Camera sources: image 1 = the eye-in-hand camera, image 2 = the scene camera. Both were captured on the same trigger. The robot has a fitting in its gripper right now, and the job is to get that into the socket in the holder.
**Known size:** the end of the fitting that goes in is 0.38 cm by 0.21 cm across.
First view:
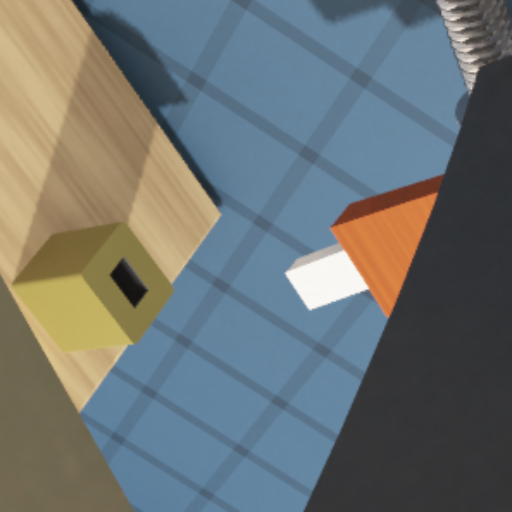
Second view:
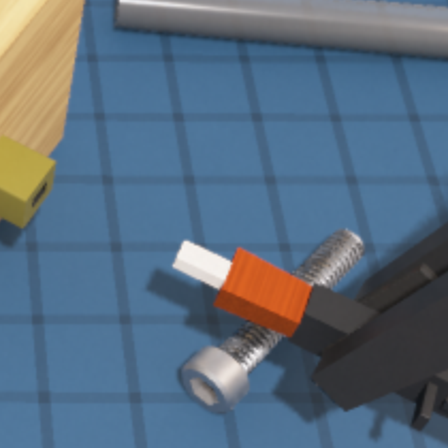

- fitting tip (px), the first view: [302, 284]
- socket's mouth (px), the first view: [129, 282]
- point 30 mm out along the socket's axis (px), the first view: [387, 244]
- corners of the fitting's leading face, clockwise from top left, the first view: [295, 259], [319, 296], [308, 310], [284, 272]
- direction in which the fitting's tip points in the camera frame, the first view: [-0.83, 0.36, 0.44]
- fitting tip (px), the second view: [178, 253]
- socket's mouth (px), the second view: [39, 195]
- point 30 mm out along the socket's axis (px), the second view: [222, 290]
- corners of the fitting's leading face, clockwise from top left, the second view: [184, 240], [177, 257], [172, 266], [180, 249]
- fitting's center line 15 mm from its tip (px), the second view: [277, 300]
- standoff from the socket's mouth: 22.6 mm
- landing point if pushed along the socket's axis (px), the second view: [40, 182]
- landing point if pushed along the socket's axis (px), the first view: [111, 310]

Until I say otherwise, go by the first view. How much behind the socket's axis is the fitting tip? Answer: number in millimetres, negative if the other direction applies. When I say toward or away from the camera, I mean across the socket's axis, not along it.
-2.5

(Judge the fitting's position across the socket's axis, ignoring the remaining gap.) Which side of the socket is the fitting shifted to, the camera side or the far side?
The camera side, 2.5 mm.

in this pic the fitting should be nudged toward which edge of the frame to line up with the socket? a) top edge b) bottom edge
a

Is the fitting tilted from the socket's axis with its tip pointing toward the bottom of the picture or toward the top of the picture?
down

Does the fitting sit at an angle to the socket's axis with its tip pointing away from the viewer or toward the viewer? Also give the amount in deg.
1.0 degrees toward

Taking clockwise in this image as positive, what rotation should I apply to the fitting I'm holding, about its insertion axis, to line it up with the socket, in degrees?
-9.6°

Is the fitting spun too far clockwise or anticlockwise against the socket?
clockwise

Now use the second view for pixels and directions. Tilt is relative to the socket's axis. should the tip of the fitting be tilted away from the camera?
yes
